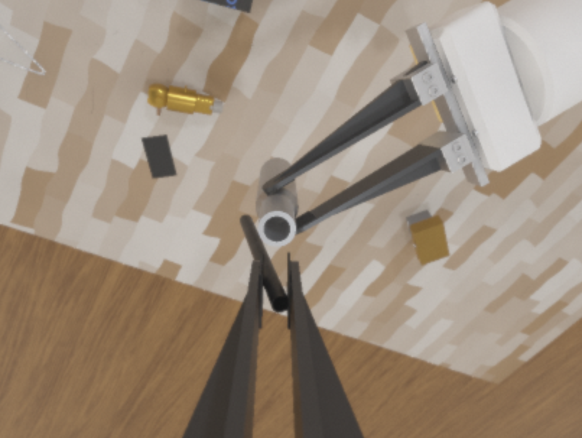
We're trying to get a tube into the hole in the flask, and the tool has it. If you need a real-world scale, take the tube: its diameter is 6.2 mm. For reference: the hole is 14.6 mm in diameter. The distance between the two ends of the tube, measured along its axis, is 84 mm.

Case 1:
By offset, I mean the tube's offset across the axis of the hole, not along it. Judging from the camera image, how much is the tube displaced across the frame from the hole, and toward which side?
16.1 mm toward the left
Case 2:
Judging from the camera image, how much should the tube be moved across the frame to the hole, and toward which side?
16.1 mm toward the right
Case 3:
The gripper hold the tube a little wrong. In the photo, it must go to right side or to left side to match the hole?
Right side
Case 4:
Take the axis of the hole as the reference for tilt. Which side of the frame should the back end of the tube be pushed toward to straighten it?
Left
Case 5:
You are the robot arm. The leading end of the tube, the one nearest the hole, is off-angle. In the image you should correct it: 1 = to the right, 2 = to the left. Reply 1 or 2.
1
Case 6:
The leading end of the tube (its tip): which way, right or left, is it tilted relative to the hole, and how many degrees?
Left, 11.2°
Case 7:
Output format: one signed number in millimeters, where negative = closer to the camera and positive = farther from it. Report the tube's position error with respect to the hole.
-11.9
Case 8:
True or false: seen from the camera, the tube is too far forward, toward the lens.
True
